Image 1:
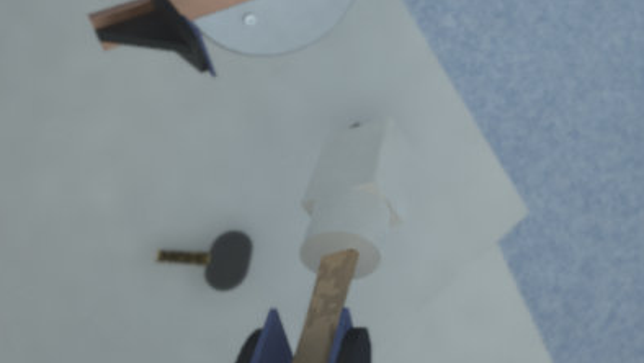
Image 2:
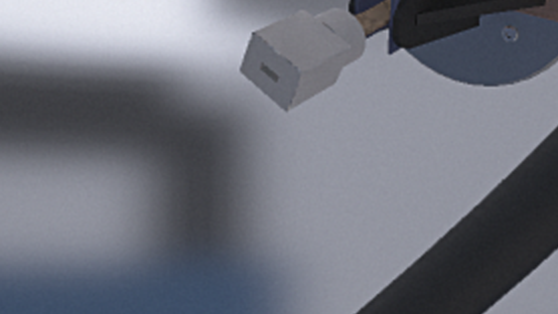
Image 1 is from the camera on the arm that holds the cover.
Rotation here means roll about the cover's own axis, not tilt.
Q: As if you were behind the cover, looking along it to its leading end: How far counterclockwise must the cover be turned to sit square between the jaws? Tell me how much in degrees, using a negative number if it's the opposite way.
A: -22
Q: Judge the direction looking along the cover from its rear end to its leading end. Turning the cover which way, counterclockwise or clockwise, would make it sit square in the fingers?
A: clockwise
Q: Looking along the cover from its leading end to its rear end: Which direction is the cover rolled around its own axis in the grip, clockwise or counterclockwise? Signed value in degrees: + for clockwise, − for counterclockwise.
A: 22
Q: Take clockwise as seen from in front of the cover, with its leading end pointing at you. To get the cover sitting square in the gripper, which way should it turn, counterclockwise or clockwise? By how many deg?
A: 22° counterclockwise
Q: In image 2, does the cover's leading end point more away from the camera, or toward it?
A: toward
